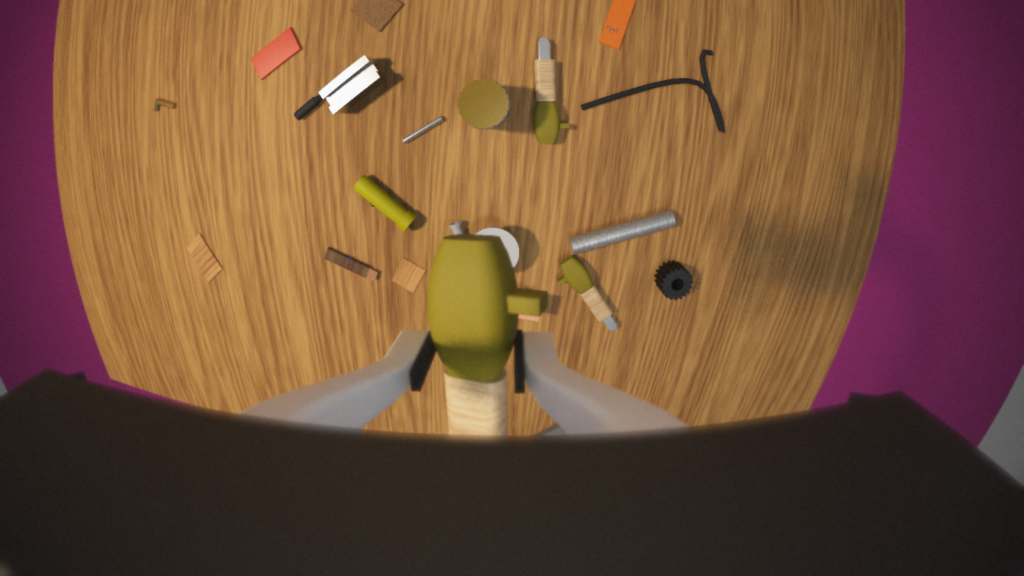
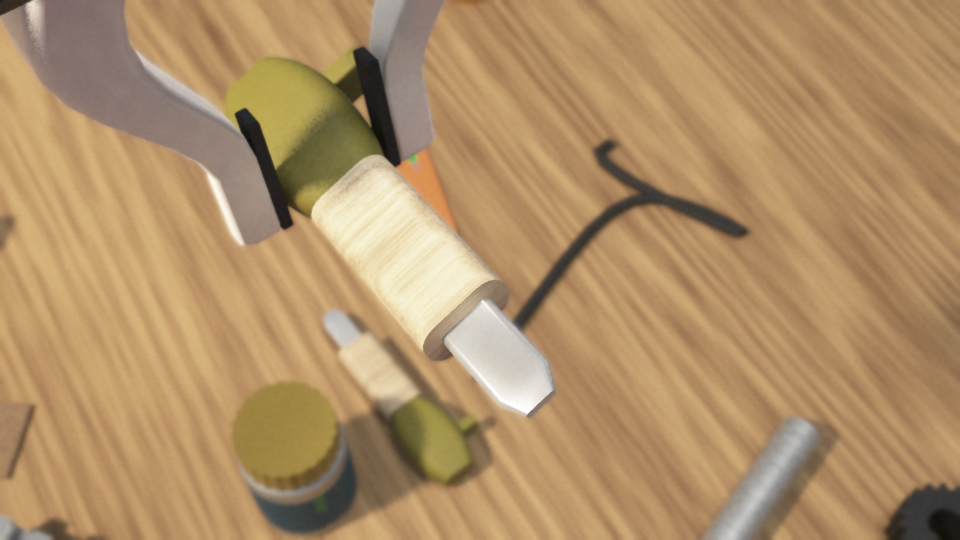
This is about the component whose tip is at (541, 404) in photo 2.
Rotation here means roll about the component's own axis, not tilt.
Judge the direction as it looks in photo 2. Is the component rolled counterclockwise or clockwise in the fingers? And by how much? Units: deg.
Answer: 20° counterclockwise
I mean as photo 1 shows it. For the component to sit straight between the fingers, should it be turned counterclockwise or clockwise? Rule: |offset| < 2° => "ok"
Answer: Counterclockwise
